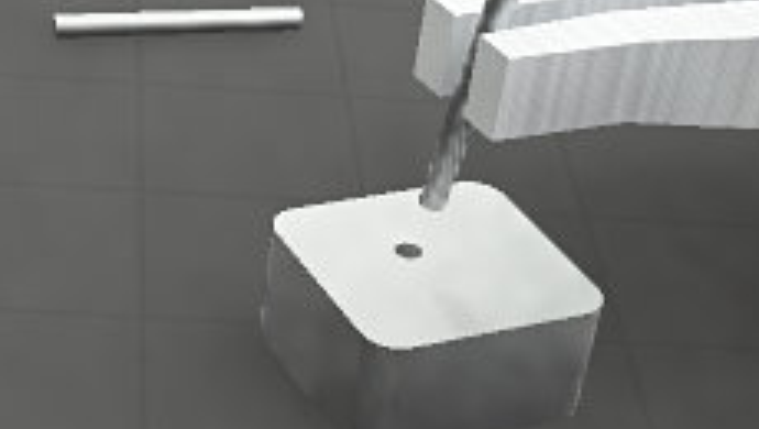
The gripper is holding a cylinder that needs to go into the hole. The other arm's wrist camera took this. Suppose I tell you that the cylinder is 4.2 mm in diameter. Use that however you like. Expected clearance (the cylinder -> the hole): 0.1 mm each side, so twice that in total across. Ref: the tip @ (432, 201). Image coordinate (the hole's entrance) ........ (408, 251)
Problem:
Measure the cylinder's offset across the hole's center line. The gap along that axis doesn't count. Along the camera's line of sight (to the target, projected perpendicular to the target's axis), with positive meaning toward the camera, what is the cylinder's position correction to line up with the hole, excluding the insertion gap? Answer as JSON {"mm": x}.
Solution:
{"mm": -2.5}

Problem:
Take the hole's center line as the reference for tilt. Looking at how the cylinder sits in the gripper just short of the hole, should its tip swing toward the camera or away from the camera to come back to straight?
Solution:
Its tip should swing 10° toward the camera.

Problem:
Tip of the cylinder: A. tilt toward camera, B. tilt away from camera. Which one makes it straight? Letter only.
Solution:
A

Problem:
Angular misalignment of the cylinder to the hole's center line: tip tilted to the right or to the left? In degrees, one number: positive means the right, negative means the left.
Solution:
-7

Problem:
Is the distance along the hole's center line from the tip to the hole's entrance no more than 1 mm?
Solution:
No

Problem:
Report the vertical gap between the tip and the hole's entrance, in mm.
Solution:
10.2

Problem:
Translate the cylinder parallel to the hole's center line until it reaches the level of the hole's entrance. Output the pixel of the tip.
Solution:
(421, 261)
